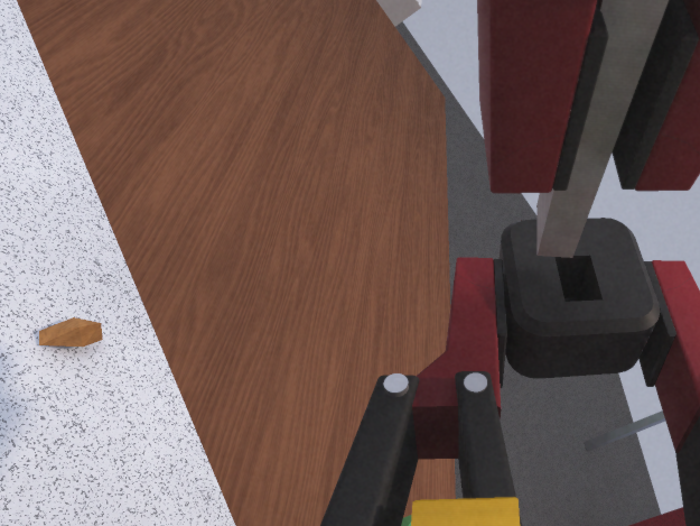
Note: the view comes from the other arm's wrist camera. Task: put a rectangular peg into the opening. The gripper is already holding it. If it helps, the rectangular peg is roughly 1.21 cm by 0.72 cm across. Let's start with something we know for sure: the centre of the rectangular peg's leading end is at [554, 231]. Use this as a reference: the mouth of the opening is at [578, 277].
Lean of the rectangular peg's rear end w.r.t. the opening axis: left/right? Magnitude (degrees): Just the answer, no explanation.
right, 3.3 degrees
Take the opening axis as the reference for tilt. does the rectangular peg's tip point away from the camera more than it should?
yes
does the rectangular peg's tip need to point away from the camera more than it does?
no
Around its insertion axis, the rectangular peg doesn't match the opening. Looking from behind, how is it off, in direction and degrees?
Clockwise by 6.9°
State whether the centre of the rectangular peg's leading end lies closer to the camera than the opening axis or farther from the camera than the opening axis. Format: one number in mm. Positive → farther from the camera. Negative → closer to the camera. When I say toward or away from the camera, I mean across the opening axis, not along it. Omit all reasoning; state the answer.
-5
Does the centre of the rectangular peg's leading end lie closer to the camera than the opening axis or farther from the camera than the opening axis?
closer
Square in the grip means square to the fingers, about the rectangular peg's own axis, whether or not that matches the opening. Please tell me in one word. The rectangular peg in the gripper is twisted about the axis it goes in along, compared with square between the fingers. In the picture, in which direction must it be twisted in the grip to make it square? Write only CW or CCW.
CCW
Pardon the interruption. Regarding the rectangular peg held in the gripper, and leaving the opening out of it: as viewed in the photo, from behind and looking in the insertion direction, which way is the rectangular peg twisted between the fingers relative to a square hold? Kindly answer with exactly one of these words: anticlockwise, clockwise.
clockwise
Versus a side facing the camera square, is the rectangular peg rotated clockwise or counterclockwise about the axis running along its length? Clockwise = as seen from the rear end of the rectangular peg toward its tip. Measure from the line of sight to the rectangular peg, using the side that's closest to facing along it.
counterclockwise
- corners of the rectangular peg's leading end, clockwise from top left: [536, 205], [570, 207], [572, 257], [537, 255]
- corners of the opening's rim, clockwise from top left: [554, 256], [590, 255], [602, 299], [565, 301]
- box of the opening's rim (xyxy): [554, 255, 602, 301]
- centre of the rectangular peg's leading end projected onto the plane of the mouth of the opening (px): [543, 286]
